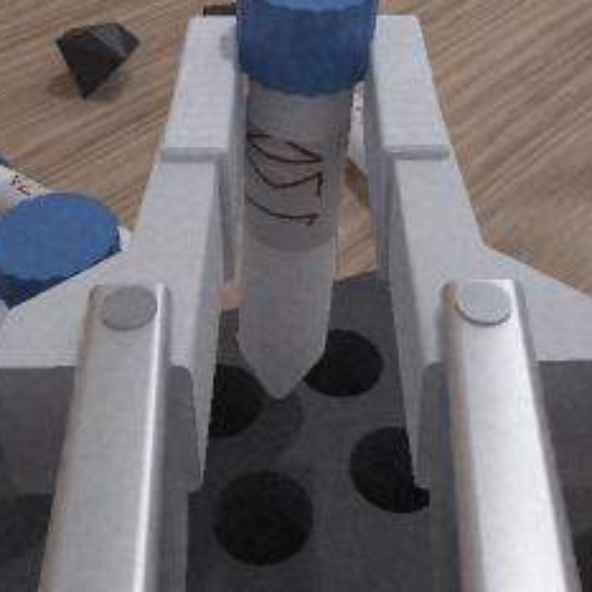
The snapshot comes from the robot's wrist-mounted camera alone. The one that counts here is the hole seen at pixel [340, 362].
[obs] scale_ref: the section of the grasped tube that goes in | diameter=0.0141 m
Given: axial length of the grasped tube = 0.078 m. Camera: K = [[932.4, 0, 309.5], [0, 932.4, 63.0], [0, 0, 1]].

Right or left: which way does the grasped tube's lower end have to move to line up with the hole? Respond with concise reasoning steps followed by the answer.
Tip at (278, 389), hole at (340, 362)
Gap along the axis ≈ 1.1 mm
Pushed straight in, it lands at (278, 394)
Its miss has a component of 60.5 px left
Scale that way ≈ 5.83 px/mm
Offset = 60.5 / 5.83 = 10.4 mm
So: right
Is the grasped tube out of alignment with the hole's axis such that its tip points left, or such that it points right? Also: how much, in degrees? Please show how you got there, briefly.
Tip at (278, 389)
50 mm back along its center line: (295, 156)
If it were straight, that would be at (281, 149)
The difference has a component of 14.4 px right
At about 7.18 px/mm, that's 14.4 / 7.18 = 2.0 mm
Its upper end leans asin(2.0 / 50) = 2° that way, so its tip points left
So: 2° left
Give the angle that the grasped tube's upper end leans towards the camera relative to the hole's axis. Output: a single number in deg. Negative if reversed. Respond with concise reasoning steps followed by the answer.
Tip at (278, 389)
50 mm back along its center line: (295, 156)
If it were straight, that would be at (281, 149)
The difference has a component of 5.3 px closer to the camera
At about 4.34 px/mm, that's 5.3 / 4.34 = 1.2 mm
Its upper end leans asin(1.2 / 50) = 1° that way, so its tip points farther from the camera
So: 1
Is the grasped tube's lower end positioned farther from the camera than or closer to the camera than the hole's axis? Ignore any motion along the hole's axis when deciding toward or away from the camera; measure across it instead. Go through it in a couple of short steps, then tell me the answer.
Tip at (278, 389), hole at (340, 362)
Gap along the axis ≈ 1.1 mm
Pushed straight in, it lands at (278, 394)
Its miss has a component of 34.5 px closer to the camera
Scale that way ≈ 4.71 px/mm
Offset = 34.5 / 4.71 = 7.3 mm
So: closer
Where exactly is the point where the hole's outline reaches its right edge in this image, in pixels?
(383, 364)
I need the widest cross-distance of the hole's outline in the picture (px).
86
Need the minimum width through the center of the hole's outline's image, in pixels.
68
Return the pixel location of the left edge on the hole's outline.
(297, 360)
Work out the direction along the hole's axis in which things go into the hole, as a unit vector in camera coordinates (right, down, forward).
[-0.03, 0.85, 0.52]
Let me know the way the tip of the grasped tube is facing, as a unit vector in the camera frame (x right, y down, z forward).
[-0.07, 0.84, 0.54]
